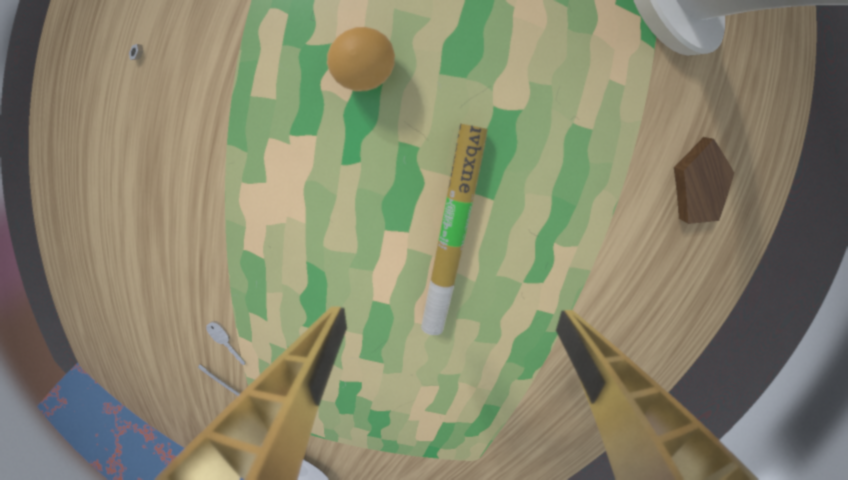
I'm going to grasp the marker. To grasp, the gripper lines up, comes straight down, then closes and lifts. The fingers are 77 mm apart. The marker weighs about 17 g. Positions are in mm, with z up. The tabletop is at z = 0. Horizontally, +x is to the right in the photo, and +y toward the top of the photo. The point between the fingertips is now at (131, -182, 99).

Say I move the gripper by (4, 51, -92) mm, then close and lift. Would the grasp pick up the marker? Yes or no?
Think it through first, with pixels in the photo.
Open fingertips: (386, 147) and (518, 152)
Their height above the table: 7 mm
Way in: clear.
The fingers overlap it by 9 mm from their tips.
Width at the pads: 15 mm
Once gripped, the pads press on it head-on.
Weight: about 17 g
Center of mass: (451, 239), 57 mm horizontally from the middle of where it's gripped
The pads can hold that.
Answer: Yes
